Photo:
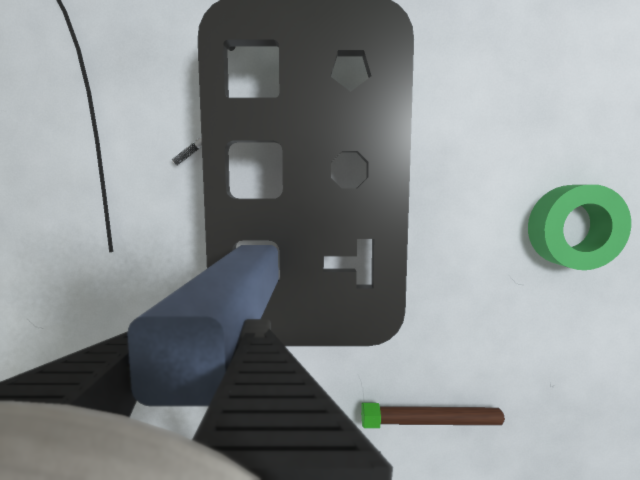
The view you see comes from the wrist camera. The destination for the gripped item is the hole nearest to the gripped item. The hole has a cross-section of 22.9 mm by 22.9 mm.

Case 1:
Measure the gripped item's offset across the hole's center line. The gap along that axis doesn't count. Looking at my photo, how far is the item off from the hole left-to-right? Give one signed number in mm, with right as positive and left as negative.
+0.9 mm
